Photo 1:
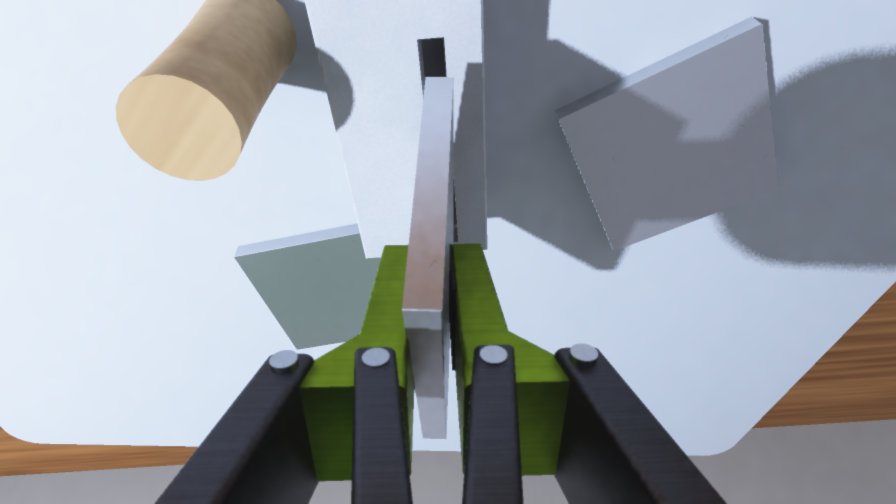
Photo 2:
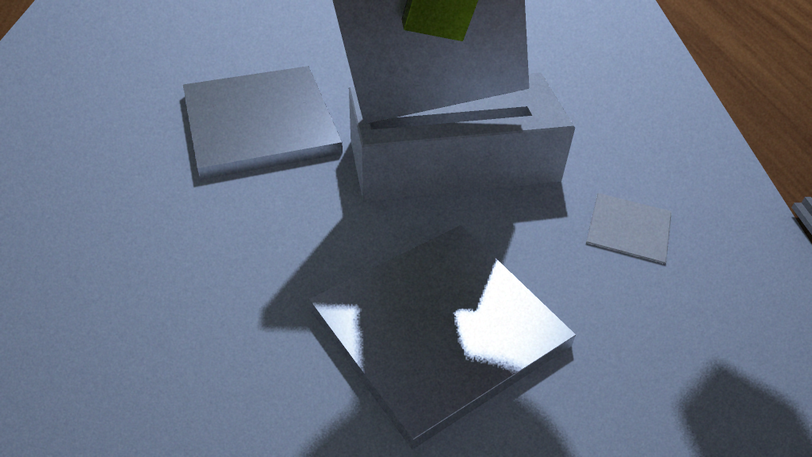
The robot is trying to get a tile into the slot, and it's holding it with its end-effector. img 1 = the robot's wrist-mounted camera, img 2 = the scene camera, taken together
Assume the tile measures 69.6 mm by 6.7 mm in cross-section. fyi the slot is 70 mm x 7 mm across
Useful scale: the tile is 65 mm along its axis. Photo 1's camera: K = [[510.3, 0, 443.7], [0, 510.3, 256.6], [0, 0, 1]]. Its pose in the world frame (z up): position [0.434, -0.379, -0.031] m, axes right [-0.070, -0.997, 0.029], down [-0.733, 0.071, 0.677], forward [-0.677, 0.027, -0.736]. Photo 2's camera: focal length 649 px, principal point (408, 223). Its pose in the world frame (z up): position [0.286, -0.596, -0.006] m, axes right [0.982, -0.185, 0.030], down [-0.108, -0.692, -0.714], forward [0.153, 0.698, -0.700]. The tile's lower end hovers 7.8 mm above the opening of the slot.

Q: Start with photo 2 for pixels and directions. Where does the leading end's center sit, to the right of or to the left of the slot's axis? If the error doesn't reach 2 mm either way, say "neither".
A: Left

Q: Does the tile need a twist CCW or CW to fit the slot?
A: It needs a 3.3° twist CCW.

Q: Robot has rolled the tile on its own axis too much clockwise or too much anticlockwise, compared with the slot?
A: clockwise

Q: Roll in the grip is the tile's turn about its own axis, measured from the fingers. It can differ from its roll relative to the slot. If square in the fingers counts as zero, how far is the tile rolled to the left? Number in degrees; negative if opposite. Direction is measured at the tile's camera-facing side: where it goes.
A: -1.2

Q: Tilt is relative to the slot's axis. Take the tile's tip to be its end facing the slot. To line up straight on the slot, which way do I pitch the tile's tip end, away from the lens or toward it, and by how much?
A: Away from the lens, 1.5°

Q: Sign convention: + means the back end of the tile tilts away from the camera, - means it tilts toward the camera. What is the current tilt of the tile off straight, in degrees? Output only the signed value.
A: +1.5
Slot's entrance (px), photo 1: (440, 155)
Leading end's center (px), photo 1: (441, 179)
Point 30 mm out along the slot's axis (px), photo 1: (443, 216)
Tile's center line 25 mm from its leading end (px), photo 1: (438, 246)
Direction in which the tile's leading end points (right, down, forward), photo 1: [0.04, -0.80, 0.59]
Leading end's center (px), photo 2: (445, 102)
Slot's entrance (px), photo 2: (451, 117)
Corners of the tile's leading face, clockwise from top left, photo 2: (362, 116), (525, 81), (529, 89), (364, 124)
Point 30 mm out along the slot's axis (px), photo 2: (457, 54)
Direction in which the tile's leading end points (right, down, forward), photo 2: [0.17, 0.73, 0.66]
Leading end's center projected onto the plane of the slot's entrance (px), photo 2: (443, 118)
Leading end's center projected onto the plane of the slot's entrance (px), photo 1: (441, 165)

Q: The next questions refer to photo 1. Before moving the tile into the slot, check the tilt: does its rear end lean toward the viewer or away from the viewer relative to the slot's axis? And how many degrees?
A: 10.9° away

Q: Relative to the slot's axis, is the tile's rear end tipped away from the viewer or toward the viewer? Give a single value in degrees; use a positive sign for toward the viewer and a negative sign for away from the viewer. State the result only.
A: -10.9
